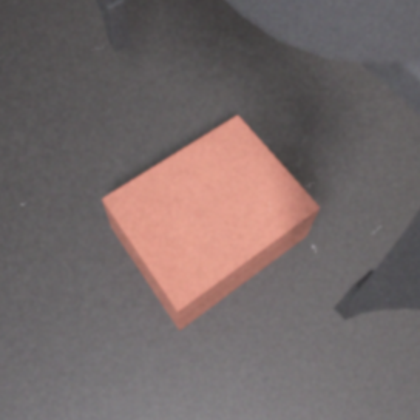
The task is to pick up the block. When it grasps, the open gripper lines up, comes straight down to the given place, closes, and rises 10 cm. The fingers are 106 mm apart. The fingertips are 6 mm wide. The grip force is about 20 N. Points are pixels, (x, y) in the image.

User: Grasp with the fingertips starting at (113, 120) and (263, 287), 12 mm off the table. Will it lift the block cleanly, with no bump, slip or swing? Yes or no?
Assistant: Yes
